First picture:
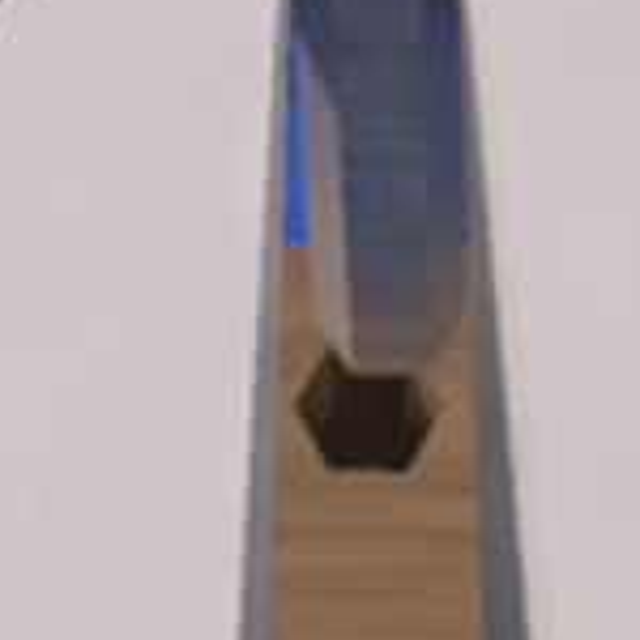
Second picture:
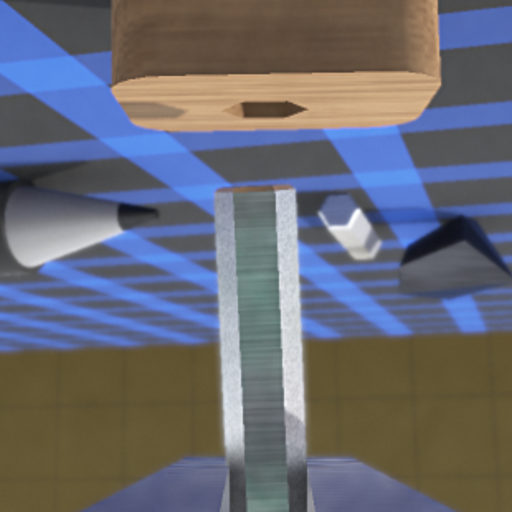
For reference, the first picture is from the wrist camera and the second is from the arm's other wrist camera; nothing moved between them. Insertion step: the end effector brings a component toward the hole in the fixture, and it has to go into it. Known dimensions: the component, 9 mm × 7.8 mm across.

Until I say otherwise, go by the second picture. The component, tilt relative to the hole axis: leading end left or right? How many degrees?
1° left
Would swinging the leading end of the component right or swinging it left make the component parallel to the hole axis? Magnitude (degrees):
1° right
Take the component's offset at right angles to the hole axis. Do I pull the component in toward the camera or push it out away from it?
Pull it in toward the camera, 2 mm.
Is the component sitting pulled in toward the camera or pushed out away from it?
Pushed out away from the camera, 2 mm.
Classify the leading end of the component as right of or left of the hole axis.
left
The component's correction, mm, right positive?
1 mm
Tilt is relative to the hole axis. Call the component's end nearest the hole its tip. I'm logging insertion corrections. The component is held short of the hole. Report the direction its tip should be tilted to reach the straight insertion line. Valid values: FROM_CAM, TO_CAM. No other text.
FROM_CAM
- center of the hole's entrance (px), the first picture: (368, 406)
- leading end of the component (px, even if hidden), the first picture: (390, 320)
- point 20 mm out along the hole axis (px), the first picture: (367, 262)
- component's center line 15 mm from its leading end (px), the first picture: (384, 164)
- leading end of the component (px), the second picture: (254, 185)
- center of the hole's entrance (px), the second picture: (264, 110)
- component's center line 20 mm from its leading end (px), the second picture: (262, 366)
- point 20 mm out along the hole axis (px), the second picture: (268, 295)
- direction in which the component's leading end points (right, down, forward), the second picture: [-0.04, -1.00, -0.05]
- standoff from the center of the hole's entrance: 8 mm
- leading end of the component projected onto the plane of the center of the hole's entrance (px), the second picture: (252, 114)
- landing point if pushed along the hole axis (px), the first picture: (389, 374)
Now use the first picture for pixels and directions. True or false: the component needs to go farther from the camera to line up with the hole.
False
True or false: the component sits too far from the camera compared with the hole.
True
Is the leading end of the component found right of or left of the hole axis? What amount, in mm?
1 mm right
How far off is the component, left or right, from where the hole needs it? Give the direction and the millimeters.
1 mm right
